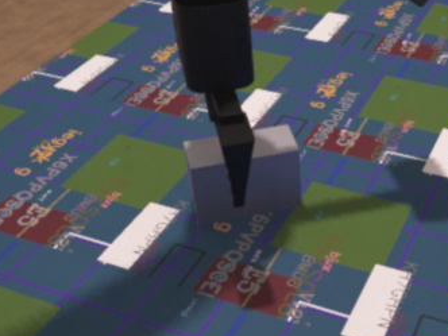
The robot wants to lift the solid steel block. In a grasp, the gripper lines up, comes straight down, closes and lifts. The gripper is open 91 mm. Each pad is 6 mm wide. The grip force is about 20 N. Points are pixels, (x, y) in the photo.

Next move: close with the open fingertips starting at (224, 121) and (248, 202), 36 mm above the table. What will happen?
It's held firmly, and lifts cleanly.
